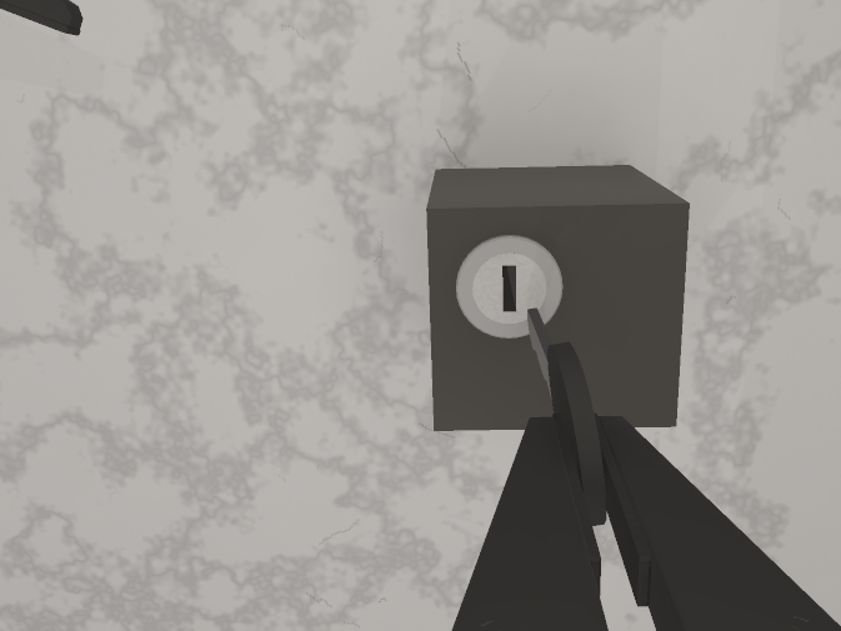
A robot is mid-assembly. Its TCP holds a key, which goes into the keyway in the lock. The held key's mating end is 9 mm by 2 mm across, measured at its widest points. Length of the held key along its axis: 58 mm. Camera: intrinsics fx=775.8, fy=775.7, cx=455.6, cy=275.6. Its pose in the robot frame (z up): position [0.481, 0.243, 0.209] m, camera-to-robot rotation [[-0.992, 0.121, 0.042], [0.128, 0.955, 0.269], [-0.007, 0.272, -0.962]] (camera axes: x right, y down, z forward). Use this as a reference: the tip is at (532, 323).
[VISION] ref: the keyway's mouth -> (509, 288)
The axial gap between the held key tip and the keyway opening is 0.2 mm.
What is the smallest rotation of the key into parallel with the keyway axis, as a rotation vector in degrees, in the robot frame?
[2, 3, 0]
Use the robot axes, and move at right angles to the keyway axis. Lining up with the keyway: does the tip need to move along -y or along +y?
-y
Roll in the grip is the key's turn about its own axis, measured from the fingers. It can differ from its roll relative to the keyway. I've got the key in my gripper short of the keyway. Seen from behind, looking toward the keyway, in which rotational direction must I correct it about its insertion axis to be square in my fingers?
Clockwise
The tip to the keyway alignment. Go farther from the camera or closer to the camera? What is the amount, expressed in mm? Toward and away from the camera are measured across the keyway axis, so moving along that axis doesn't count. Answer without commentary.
Closer, 8 mm
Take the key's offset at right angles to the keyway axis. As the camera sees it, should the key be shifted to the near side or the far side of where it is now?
the near side
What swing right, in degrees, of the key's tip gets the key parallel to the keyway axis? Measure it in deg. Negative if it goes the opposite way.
+2
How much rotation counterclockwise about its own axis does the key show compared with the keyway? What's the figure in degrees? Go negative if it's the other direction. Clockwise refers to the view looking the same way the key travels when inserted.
+8
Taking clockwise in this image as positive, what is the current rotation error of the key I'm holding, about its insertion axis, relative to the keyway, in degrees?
-8°
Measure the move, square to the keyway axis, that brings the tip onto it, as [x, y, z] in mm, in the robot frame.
[3.9, -8.0, 0.0]
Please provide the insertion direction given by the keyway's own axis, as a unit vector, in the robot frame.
[0.00, 0.00, -1.00]
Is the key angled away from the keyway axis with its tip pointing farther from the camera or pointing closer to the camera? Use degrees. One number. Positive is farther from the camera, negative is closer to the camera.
-2
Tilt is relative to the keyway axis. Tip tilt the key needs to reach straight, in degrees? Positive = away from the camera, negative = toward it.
+2°
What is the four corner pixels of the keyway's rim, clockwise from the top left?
(502, 265), (516, 265), (516, 311), (502, 311)
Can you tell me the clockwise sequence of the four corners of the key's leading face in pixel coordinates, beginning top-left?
(527, 318), (536, 317), (538, 329), (528, 330)
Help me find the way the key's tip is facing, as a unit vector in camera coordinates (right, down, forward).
[-0.04, -0.29, 0.95]
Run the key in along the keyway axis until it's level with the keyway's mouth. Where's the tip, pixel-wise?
(532, 323)
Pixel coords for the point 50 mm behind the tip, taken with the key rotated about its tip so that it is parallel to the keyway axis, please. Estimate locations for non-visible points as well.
(563, 440)
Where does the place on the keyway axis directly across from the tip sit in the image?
(509, 289)
